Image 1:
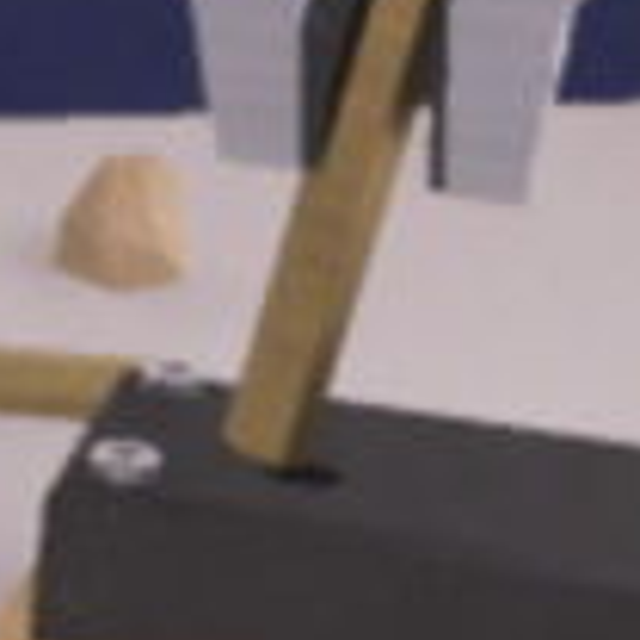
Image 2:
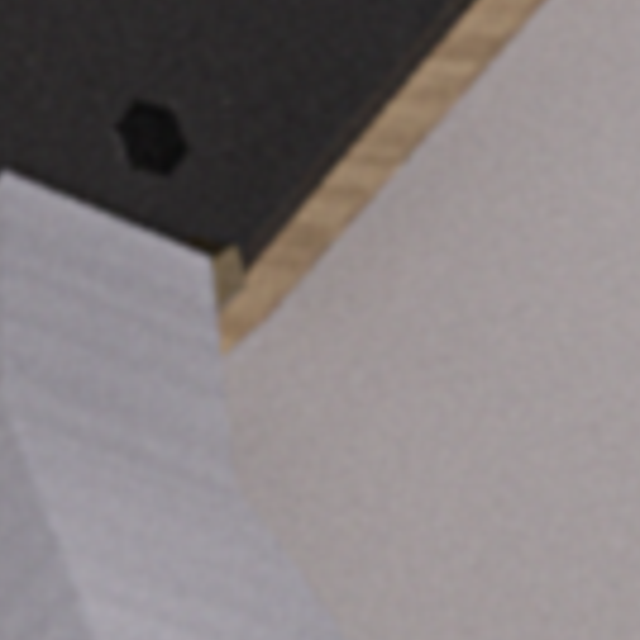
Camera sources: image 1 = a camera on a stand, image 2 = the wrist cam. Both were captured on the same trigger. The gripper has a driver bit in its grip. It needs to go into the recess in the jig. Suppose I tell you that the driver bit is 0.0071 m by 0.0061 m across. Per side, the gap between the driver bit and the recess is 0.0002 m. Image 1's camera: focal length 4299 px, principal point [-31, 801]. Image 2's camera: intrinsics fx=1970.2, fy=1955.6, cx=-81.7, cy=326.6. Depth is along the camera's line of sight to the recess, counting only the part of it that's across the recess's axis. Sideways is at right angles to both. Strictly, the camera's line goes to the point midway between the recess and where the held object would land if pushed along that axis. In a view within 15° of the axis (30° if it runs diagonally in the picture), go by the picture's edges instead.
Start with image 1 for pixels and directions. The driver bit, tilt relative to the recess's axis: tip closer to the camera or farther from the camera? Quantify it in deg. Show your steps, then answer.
If it were straight, the driver bit would be seen about 72° from end-on
It's seen about 73° from end-on
Its back end leans 73 - 72 = 1° farther from the camera, so its tip points closer to the camera
=> closer, 1 degree

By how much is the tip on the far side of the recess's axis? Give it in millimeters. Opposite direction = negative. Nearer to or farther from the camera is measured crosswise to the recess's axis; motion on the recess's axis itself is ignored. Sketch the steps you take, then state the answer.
Image 1: tip at [263, 452], recess at [301, 472]
Image 2: tip at [211, 272], recess at [150, 139]
Let g be the gap along the axis, d the offset away from image 1's camera, and s the offset to the right in image 1
s ≈ -3.2 mm
In image 1 it looks 1.2 mm out along the axis: 0.95 g + 0.3 d = 1.2
In image 2 it looks 12.4 mm across the axis (down is positive): -0.91 d - 0.41 s = 12.4
Solving: g = 5.1 mm, d = -12.2 mm
=> -12.2
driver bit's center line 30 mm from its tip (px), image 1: [376, 87]
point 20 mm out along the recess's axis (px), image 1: [332, 232]
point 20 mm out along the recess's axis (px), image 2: [22, 217]
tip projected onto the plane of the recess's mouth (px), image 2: [240, 251]
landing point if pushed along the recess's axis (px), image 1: [255, 514]

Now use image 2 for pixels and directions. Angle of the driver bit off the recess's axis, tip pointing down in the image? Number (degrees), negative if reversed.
3
